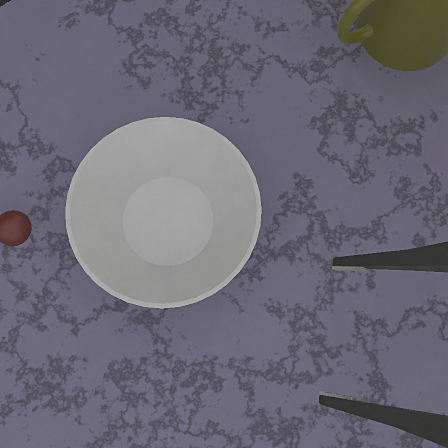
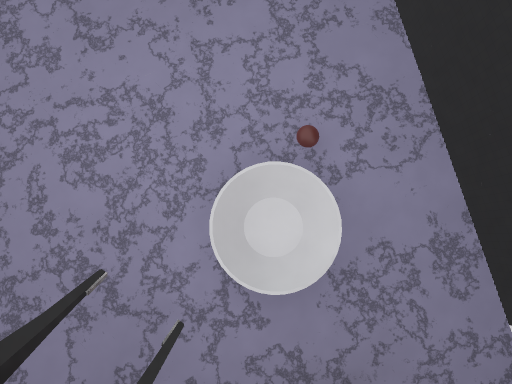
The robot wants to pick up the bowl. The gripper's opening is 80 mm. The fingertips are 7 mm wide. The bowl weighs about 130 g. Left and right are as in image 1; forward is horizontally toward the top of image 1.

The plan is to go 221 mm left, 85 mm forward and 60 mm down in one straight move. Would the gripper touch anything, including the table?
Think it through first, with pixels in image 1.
Path of the gripper's tip: (328, 329) to (28, 221)
Height above the table: 87 mm to 27 mm
After 200 mm, a finger hits the bowl at (89, 180).
Answer: Yes
